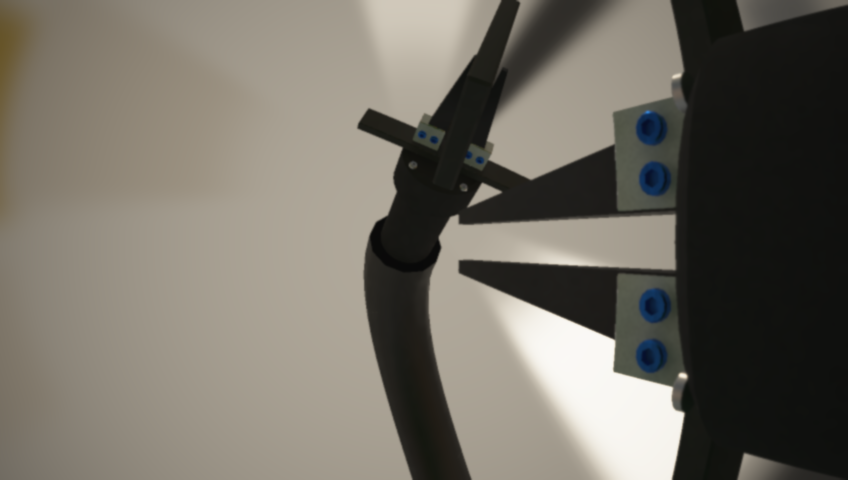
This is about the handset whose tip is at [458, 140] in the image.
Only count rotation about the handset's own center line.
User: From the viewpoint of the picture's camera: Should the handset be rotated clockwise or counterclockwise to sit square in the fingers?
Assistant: clockwise
